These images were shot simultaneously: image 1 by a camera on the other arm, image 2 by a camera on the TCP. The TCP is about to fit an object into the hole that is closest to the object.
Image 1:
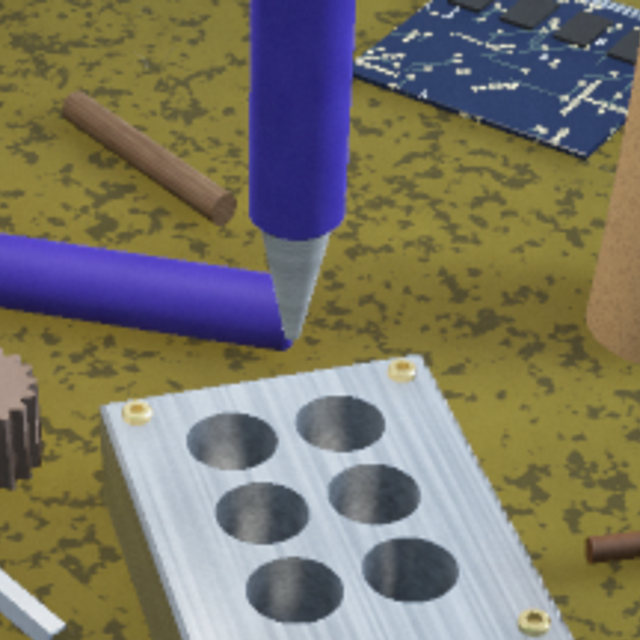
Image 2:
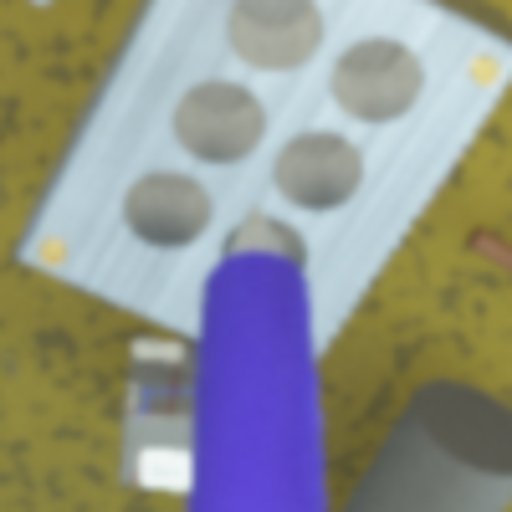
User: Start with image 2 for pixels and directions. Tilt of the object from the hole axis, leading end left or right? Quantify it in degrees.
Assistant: 0°
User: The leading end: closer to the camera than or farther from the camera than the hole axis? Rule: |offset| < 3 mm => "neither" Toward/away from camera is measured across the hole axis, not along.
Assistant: neither
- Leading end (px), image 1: (292, 336)
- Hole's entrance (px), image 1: (262, 512)
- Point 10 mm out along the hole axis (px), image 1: (263, 464)
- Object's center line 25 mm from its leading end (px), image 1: (297, 188)
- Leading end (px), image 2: (256, 213)
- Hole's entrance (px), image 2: (219, 122)
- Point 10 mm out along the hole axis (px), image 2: (217, 149)
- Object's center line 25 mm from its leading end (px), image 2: (256, 311)
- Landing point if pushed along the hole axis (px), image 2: (256, 120)
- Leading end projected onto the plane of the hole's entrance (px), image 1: (287, 495)
